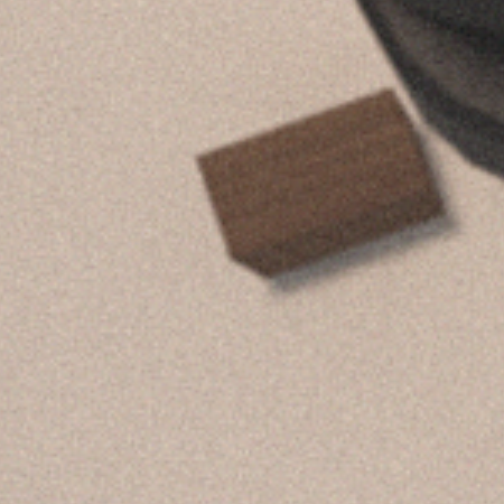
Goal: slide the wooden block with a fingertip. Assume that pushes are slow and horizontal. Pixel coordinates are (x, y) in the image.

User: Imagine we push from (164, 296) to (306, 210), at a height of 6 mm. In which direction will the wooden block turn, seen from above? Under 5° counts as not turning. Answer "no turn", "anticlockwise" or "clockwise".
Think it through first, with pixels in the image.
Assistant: In the image, it goes mostly right.
The center of mass is at (326, 186). Projected to the push's height, it's at (333, 194).
The push's line passes through the center of mass.
Pushing right, through the center of mass, slides it with almost no turn.
Answer: no turn
